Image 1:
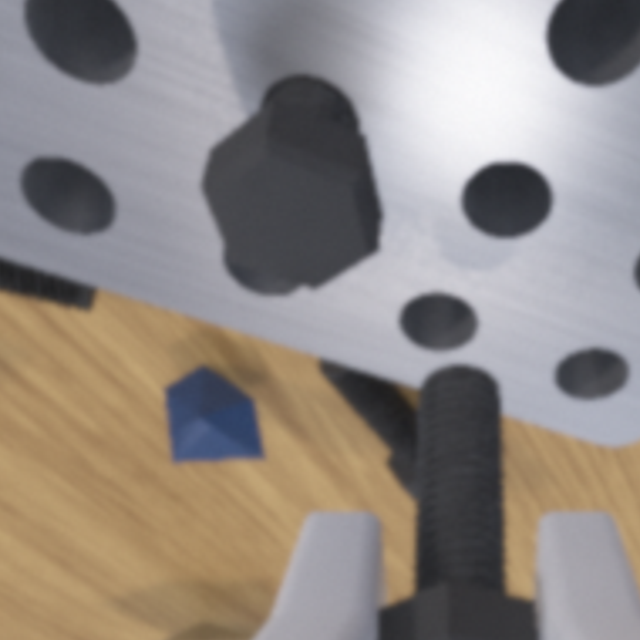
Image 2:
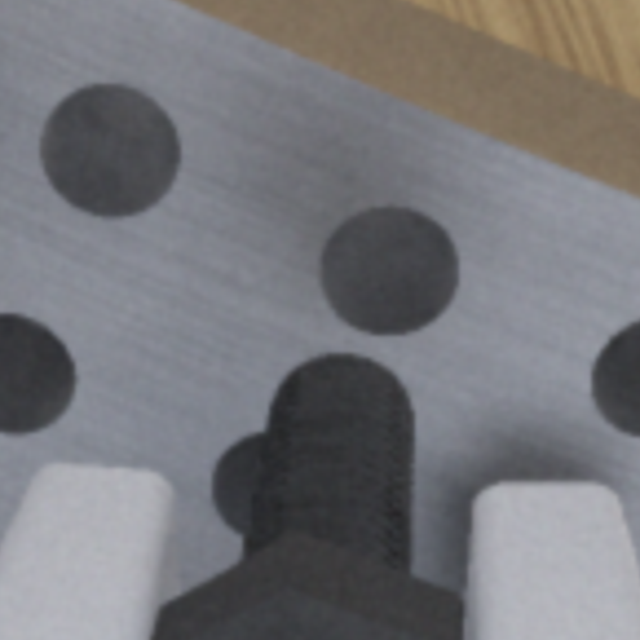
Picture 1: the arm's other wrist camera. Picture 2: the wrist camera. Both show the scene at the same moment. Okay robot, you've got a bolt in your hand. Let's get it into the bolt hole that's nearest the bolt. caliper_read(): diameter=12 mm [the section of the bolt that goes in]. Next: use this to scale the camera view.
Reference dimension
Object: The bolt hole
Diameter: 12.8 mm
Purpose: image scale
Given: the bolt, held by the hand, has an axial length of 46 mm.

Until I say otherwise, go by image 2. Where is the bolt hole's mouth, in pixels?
(389, 272)
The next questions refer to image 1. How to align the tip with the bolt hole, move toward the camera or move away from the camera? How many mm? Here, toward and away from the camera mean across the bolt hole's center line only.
away, 5.8 mm
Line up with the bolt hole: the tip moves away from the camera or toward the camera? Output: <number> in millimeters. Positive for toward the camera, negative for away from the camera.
-5.8
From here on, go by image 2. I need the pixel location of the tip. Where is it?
(341, 413)
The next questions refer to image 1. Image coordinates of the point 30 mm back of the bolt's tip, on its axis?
(460, 569)
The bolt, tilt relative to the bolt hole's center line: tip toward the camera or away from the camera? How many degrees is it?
away, 1°
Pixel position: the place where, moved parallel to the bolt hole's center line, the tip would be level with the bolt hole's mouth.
(464, 296)
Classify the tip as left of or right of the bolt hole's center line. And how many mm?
right, 3.8 mm
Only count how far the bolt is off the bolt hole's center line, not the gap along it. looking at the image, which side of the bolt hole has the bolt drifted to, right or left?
right
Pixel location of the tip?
(460, 391)
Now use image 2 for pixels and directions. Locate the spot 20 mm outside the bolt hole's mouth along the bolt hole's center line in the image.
(393, 357)
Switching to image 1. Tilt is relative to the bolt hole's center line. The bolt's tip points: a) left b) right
a
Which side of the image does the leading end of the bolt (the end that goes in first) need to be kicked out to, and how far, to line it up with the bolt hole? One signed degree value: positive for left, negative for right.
-2°
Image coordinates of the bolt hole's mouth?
(438, 322)
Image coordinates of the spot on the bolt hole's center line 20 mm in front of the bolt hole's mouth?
(432, 421)
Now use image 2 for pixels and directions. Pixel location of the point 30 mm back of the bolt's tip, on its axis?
(321, 605)
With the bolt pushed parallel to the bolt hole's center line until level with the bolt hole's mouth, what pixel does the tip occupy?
(343, 327)
